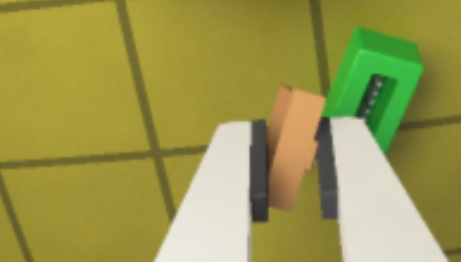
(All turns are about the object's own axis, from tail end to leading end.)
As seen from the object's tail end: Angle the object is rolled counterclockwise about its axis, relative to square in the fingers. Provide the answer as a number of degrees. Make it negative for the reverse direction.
-19
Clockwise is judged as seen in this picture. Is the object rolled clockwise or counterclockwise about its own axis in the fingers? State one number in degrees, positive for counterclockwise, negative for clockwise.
-19
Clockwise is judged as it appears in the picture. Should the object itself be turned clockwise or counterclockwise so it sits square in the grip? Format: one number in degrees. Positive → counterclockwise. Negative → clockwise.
19
